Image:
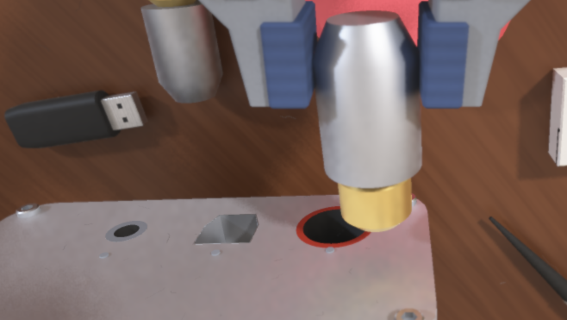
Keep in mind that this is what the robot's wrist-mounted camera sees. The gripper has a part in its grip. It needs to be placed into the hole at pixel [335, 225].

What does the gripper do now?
Tilt the part's tail end 2 degrees away from the viewer, pivoting on its leading end. Move the part 10.2 mm to the left and 11.6 mm away from the viewer. Then slide it straight in.
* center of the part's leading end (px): (377, 217)
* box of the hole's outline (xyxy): [302, 209, 367, 243]
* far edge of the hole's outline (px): (335, 209)
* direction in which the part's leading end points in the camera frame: [0.06, 0.88, 0.47]
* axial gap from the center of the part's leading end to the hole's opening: 8.1 mm
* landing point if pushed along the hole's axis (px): (379, 247)
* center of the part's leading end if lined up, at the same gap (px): (332, 197)
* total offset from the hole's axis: 15.4 mm
